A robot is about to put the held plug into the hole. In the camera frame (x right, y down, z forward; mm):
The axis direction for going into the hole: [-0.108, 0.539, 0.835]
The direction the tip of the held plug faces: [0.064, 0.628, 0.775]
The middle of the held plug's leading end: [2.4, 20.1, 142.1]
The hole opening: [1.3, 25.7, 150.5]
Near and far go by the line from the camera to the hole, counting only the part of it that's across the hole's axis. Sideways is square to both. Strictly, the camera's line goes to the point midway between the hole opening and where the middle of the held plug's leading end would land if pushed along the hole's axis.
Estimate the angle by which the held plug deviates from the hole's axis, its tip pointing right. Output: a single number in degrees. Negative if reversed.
+11.1
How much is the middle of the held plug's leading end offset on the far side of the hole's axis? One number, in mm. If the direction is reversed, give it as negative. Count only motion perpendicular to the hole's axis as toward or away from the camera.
+0.1
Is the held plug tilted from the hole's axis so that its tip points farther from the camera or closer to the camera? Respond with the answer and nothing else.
Closer
